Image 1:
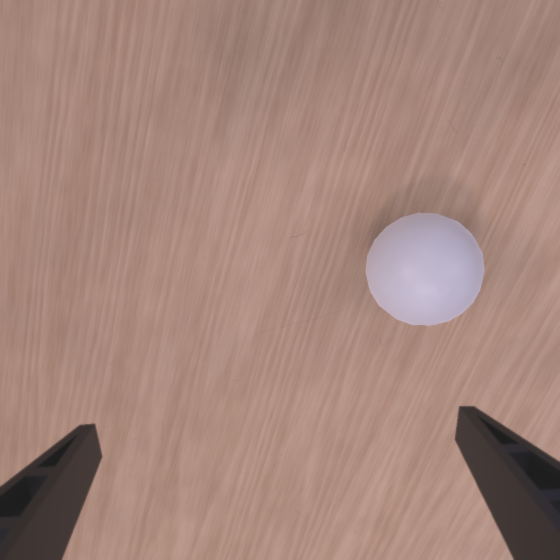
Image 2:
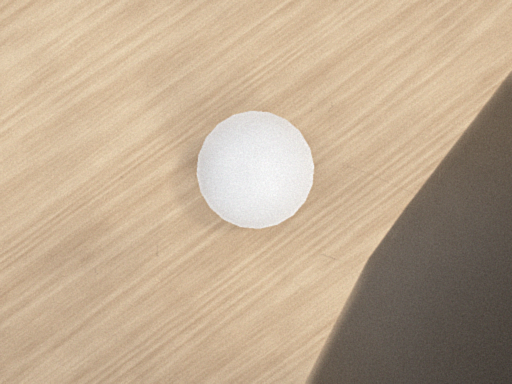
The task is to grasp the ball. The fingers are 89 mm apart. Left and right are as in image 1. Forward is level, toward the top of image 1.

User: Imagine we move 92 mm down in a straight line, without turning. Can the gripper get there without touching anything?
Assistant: Yes
